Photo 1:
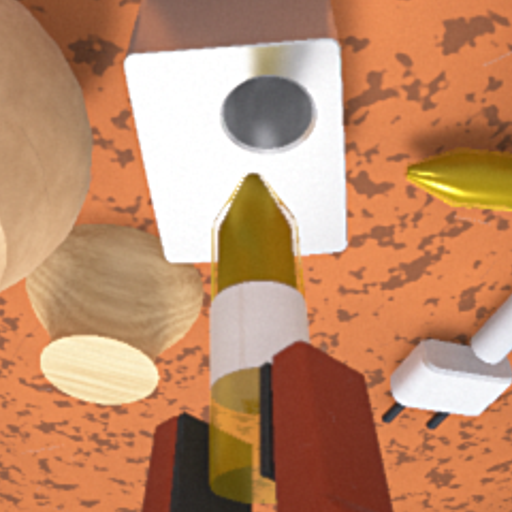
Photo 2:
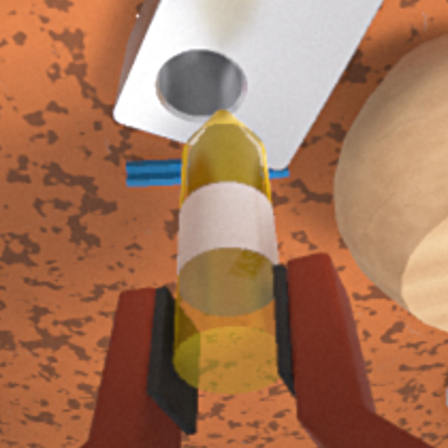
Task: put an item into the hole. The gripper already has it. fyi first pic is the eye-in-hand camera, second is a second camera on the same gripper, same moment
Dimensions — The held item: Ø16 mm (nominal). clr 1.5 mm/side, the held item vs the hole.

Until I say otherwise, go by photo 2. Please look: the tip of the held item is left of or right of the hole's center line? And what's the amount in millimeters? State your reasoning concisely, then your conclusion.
Tip at (222, 117), hole at (200, 87)
Gap along the axis ≈ 14.1 mm
Pushed straight in, it lands at (223, 78)
Its miss has a component of 22.3 px right
Scale that way ≈ 4.48 px/mm
Offset = 22.3 / 4.48 = 5.0 mm
So: Right, 5.0 mm

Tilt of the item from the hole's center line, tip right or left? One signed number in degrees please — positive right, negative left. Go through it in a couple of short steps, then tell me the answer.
Tip at (222, 117)
50 mm back along its center line: (229, 286)
If it were straight, that would be at (221, 306)
The difference has a component of 6.3 px right
At about 6.47 px/mm, that's 6.3 / 6.47 = 1.0 mm
Its tail end leans asin(1.0 / 50) = 1° that way, so its tip points left
So: -1

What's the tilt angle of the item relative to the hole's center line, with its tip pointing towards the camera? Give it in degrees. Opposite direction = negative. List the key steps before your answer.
If it were straight, the item would be seen about 39° from end-on
It's seen about 33° from end-on
Its tail end leans 39 - 33 = 6° towards the camera, so its tip points away from the camera
So: -6

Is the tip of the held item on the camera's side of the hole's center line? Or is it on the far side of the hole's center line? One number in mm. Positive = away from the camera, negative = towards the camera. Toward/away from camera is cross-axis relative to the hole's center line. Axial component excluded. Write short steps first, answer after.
Photo 2: tip at (222, 117), hole at (200, 87)
Photo 1: tip at (252, 175), hole at (268, 116)
Let g be the gap along the axis, d the offset away from photo 2's camera, and s the offset to the right in photo 2
s ≈ 5.0 mm
In photo 2 it looks 6.2 mm out along the axis: 0.6 g + 0.8 d - 0.02 s = 6.2
In photo 1 it looks 11.7 mm out along the axis: 0.57 g - 0.75 d + 0.32 s = 11.7
Solving: g = 14.1 mm, d = -2.7 mm
So: -2.7
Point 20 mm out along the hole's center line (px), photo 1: (270, 176)
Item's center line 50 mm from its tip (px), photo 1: (262, 395)
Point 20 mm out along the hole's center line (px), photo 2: (197, 144)
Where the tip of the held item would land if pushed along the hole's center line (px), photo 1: (252, 133)
